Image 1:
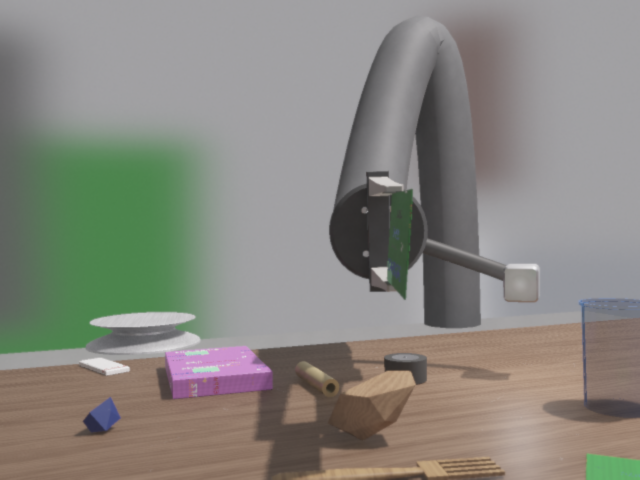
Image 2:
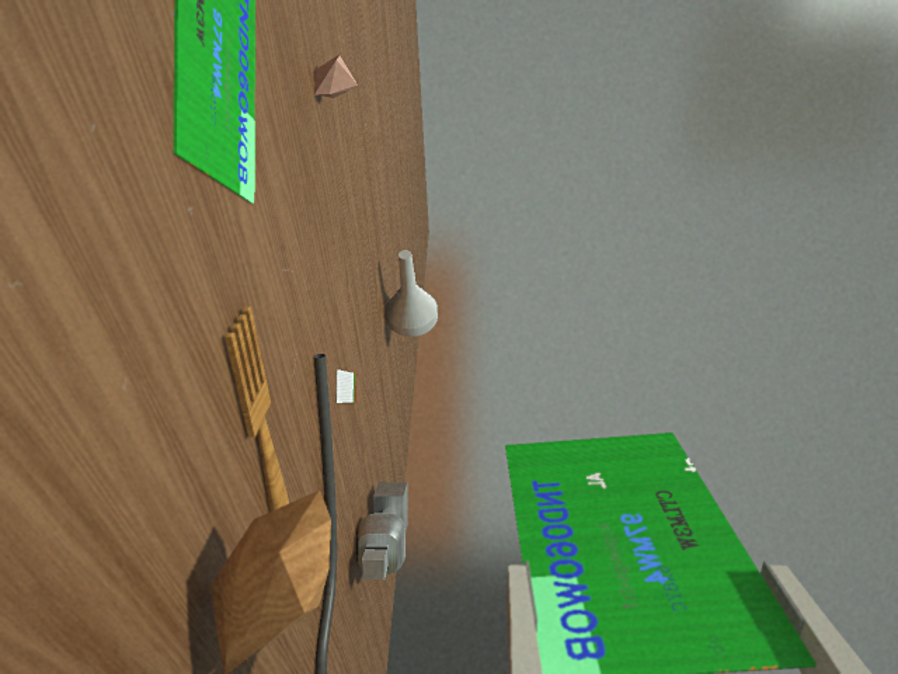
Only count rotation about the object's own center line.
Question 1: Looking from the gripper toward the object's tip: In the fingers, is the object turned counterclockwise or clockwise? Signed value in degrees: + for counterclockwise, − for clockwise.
+5

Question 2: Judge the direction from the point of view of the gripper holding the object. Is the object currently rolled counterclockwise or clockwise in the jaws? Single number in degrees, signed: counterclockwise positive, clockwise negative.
+5
